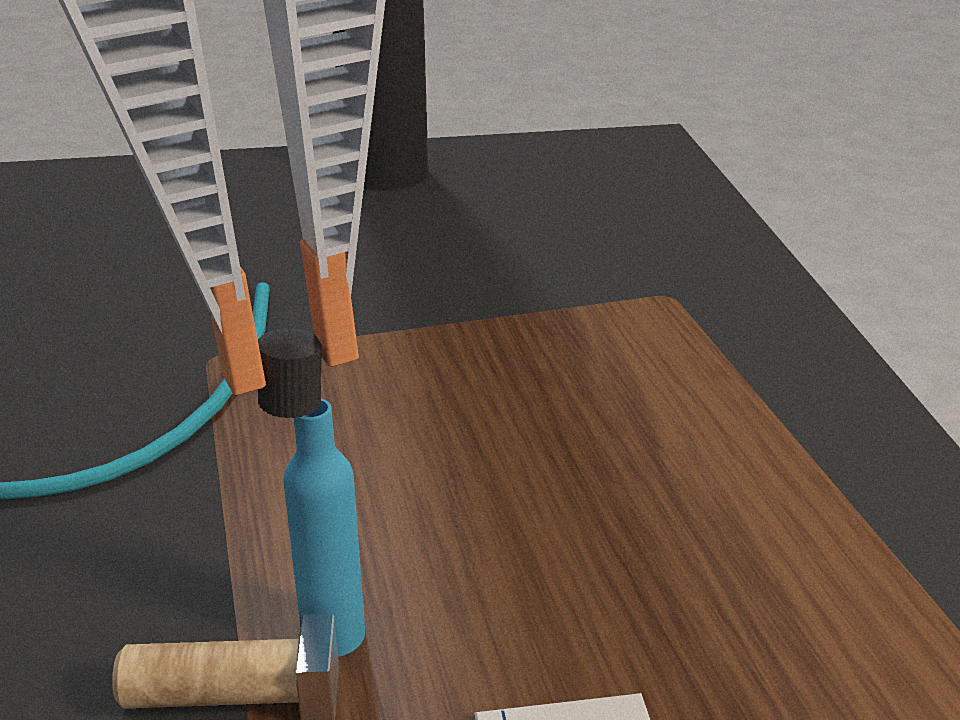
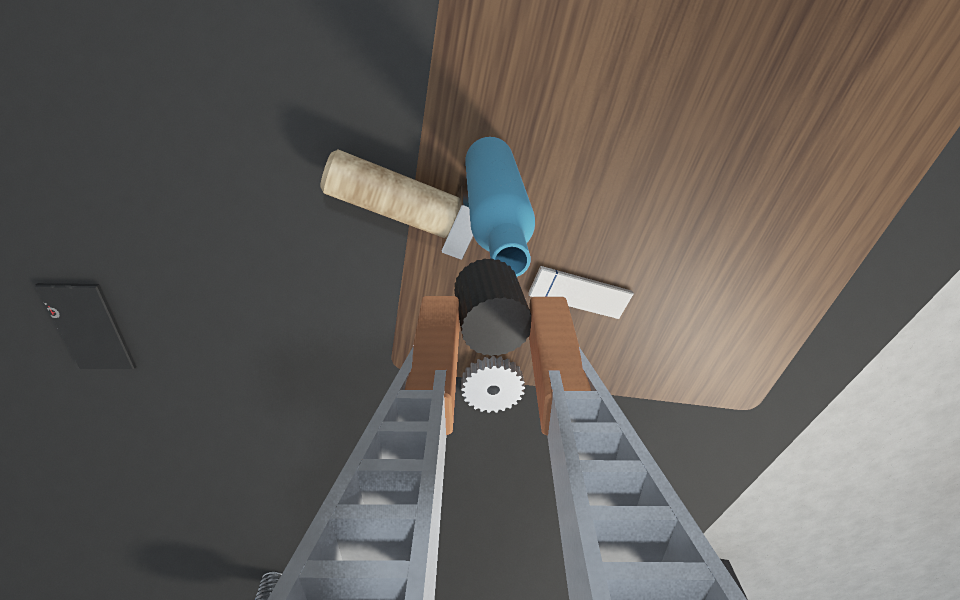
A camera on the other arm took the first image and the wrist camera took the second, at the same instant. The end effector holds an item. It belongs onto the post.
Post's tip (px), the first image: [312, 408]
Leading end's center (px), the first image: [289, 401]
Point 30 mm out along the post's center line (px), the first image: [303, 316]
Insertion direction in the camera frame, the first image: [0.00, 0.85, 0.53]
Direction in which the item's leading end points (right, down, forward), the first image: [-0.08, 0.86, 0.50]
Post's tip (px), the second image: [511, 261]
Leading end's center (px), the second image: [486, 286]
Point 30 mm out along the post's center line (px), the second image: [524, 326]
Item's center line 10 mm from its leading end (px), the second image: [491, 307]
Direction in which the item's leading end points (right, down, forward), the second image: [-0.14, -0.55, 0.82]
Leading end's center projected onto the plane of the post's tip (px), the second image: [484, 273]
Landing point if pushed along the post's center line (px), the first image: [291, 421]

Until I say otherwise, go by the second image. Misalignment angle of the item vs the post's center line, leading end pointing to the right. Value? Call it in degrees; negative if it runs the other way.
-5

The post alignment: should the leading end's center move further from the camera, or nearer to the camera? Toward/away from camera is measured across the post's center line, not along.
Nearer

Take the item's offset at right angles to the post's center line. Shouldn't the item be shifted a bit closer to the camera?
Yes

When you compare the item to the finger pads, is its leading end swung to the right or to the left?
Left

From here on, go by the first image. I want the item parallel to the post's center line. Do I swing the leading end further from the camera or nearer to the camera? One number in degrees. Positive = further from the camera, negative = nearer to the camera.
+1

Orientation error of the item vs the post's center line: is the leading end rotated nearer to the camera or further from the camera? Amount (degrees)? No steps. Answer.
1° nearer
